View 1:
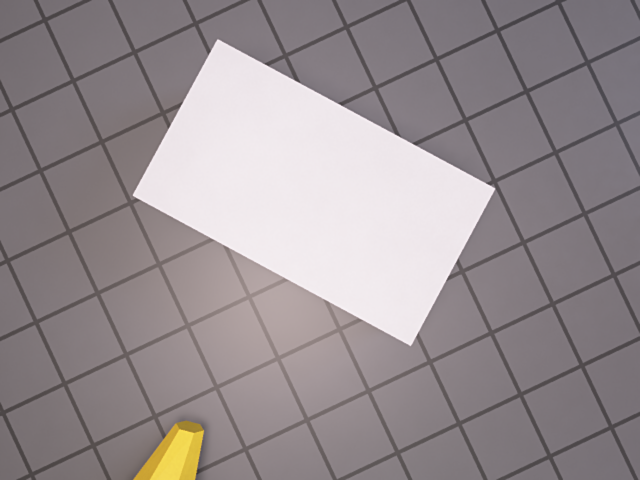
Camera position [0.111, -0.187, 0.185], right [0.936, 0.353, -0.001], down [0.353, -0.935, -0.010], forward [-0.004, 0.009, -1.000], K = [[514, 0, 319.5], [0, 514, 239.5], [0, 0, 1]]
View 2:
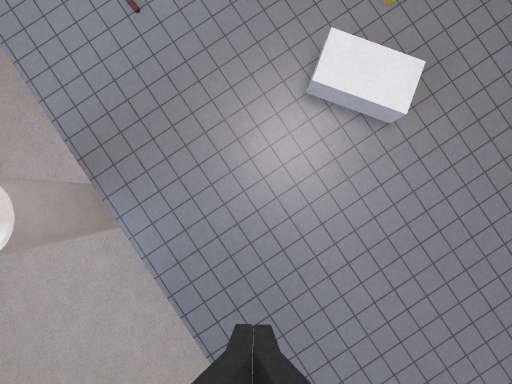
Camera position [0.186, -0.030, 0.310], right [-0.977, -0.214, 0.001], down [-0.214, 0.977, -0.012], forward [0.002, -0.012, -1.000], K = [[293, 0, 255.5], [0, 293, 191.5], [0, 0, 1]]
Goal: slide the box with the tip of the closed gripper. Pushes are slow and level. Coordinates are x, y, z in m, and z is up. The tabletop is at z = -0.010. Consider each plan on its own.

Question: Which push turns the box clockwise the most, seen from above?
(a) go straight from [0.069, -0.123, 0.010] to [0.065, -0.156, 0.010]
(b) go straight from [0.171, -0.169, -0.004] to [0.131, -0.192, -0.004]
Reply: (b)

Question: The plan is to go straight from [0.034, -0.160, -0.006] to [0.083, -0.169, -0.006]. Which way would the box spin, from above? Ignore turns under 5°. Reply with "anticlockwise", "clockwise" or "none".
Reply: none

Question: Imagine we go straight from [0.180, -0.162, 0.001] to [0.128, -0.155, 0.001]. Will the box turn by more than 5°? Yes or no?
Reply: Yes

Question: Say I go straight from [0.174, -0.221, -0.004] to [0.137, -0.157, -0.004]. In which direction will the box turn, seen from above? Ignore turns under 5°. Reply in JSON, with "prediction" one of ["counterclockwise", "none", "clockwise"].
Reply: {"prediction": "counterclockwise"}

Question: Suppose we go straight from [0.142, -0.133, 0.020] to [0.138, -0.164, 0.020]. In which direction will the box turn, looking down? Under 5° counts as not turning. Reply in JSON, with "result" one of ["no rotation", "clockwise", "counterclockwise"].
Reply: {"result": "clockwise"}
